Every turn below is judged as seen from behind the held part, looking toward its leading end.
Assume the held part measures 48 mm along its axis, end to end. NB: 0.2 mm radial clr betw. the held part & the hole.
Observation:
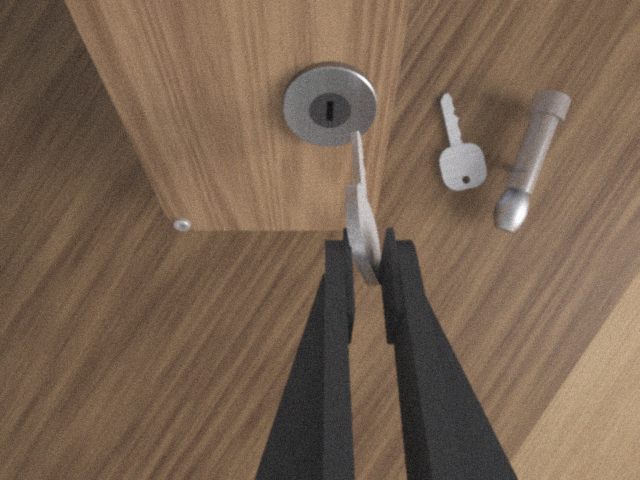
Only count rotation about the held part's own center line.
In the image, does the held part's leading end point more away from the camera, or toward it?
Away
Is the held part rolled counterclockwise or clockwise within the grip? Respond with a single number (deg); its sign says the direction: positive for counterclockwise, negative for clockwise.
19.2
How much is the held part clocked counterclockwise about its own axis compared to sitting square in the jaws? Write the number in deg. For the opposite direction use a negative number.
19.2
